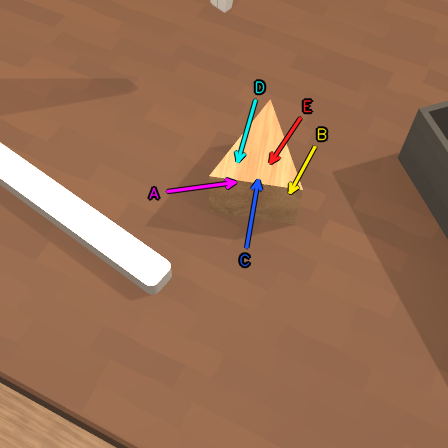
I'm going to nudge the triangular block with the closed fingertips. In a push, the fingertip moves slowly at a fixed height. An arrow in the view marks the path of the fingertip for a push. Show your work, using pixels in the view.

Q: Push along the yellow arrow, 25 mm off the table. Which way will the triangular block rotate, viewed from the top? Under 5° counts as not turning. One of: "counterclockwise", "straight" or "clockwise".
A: Center of mass: (258, 172)
Path: (314, 147) to (290, 192)
Looking along the push, its line passes 23 mm left of the center of mass.
Pushing on the left turns it clockwise.
Answer: clockwise
